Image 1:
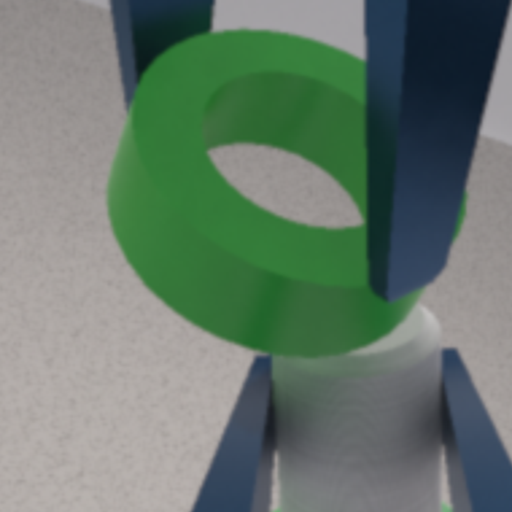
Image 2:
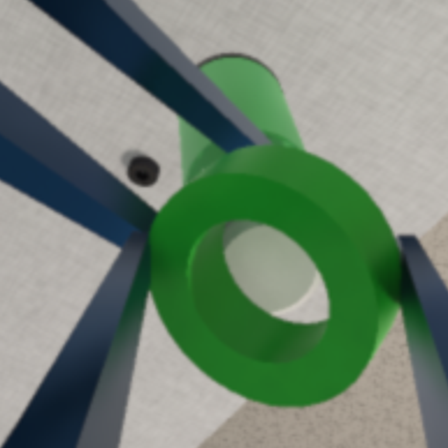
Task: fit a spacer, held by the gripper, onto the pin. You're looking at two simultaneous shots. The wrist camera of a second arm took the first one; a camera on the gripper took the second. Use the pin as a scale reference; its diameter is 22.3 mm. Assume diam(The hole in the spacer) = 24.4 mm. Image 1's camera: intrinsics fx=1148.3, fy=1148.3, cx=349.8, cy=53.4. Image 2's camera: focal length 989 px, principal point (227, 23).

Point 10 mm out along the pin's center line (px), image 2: (274, 297)
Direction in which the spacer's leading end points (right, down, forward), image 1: [-0.34, 0.74, 0.58]
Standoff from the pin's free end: 18 mm
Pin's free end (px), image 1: (355, 318)
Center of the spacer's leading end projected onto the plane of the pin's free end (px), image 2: (275, 210)
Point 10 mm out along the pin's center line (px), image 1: (352, 247)

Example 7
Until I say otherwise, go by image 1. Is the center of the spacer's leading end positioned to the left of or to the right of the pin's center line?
Left

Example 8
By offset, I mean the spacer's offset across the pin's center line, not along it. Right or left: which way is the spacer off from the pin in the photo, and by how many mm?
Left, 10 mm

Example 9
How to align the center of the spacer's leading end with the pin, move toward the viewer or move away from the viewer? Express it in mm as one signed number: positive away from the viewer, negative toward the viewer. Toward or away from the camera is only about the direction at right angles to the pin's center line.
+7
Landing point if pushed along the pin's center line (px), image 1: (278, 349)
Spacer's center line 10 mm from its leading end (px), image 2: (262, 284)

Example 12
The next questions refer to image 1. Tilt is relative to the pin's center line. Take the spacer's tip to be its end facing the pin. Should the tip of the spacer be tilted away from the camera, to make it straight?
No

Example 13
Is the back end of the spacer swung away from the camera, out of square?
No
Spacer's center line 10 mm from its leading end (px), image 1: (298, 160)
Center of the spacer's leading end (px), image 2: (288, 256)
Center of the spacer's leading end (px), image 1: (271, 217)
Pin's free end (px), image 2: (268, 269)
